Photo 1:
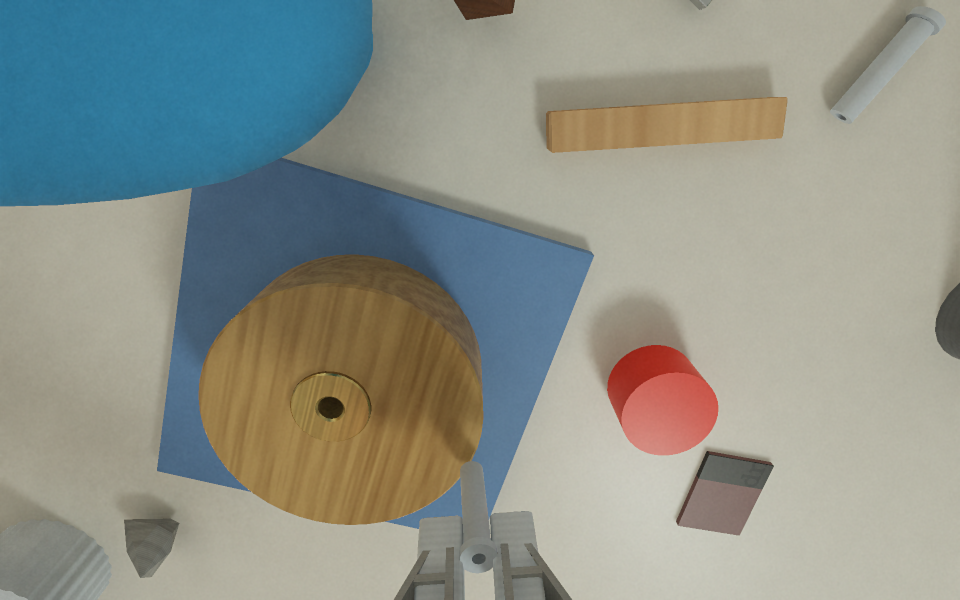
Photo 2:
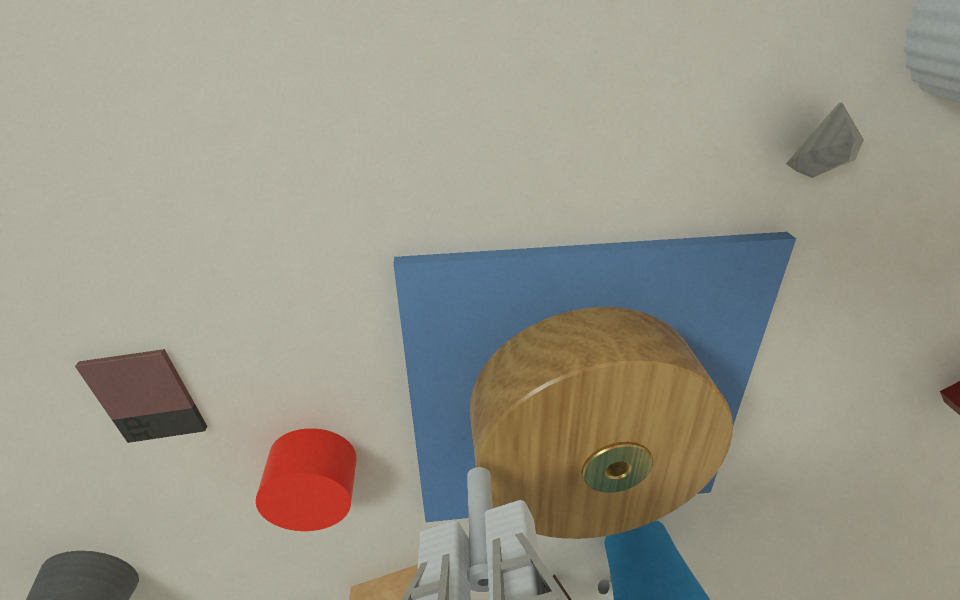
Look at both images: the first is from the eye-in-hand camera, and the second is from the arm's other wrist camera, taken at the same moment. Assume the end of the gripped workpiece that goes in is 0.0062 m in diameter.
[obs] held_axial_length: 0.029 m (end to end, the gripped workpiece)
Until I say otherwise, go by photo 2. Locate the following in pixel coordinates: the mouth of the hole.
(618, 470)
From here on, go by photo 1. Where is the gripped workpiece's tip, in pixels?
(471, 470)
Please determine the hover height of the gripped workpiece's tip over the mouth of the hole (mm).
2.0 mm
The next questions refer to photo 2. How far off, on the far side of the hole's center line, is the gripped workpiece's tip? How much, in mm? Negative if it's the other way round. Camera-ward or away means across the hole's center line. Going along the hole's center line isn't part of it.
-15.3
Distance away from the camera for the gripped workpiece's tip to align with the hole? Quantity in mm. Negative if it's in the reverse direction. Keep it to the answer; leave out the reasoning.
+15.3
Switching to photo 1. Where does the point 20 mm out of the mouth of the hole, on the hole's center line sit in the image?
(307, 458)
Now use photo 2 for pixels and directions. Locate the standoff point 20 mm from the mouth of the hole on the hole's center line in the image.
(643, 534)
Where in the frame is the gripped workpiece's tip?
(478, 474)
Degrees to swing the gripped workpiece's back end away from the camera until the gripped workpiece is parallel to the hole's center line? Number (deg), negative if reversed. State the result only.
0
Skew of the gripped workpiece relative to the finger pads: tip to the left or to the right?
Right
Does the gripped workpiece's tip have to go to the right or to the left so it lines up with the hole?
Right
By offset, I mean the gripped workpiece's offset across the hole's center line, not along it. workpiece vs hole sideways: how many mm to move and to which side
38.2 mm, right
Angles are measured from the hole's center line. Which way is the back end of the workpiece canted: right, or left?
It's canted left.
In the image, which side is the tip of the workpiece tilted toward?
Right
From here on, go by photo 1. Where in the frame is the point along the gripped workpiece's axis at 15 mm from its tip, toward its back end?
(474, 511)
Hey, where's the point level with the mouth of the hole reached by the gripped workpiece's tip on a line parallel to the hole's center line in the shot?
(471, 465)
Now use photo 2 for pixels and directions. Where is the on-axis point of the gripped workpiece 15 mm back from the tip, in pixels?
(481, 525)
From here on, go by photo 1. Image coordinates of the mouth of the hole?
(330, 409)
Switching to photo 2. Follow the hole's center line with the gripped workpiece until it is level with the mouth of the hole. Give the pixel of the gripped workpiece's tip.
(478, 468)
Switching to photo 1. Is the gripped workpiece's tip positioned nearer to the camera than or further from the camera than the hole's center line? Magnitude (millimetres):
Further, 10.3 mm
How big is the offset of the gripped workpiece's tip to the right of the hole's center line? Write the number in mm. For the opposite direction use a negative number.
+39.8
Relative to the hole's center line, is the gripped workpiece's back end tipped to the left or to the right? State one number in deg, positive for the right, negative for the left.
+3
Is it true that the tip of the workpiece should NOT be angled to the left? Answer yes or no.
yes
